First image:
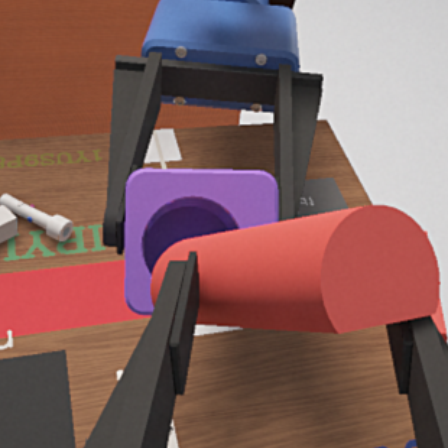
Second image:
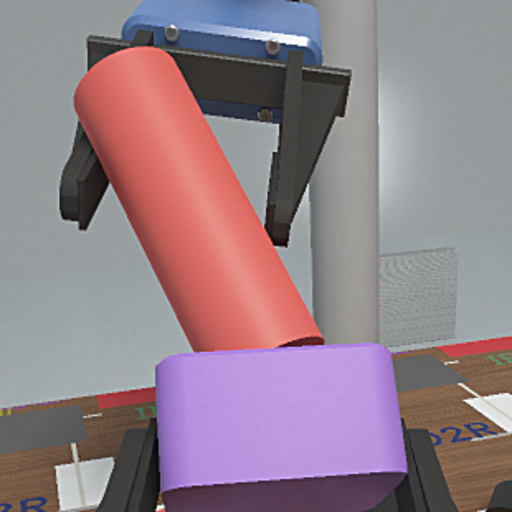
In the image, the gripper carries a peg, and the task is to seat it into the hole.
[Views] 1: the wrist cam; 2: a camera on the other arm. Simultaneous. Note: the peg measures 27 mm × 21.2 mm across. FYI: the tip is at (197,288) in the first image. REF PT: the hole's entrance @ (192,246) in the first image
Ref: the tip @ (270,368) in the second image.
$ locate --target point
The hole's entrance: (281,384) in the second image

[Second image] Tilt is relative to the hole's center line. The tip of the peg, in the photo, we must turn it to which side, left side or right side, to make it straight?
left
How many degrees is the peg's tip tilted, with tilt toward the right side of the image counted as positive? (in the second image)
21°
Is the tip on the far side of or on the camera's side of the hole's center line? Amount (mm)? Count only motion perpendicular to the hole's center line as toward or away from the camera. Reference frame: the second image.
far side, 11.5 mm
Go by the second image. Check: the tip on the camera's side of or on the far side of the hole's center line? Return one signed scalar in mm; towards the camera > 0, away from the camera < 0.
-11.5
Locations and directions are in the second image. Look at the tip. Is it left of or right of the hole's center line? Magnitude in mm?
left, 2.1 mm
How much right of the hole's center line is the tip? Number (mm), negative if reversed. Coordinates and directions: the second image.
-2.1
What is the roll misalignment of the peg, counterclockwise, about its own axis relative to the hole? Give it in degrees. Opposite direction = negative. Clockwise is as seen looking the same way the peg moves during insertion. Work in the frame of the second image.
7
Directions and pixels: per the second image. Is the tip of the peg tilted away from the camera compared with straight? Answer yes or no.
yes
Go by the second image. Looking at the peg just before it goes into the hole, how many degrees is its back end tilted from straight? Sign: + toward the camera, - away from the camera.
+3°
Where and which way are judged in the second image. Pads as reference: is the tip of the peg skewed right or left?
right
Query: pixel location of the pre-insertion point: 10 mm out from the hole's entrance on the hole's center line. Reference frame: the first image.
(194,244)
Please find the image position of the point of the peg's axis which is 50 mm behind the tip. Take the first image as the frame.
(296,283)
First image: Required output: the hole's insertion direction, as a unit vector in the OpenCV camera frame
[-0.16, 0.10, 0.98]
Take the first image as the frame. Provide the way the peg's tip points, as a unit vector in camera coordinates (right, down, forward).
[-0.51, 0.11, 0.86]
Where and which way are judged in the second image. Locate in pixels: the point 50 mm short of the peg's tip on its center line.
(176,185)
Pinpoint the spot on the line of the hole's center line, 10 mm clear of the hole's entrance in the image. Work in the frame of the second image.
(277,339)
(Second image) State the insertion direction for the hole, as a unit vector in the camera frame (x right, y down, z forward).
[0.09, 0.95, -0.30]
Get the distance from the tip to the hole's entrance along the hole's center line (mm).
7.8 mm
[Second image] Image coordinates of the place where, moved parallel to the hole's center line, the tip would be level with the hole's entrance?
(273,402)
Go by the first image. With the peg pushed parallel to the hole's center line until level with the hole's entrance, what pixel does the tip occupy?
(195,288)
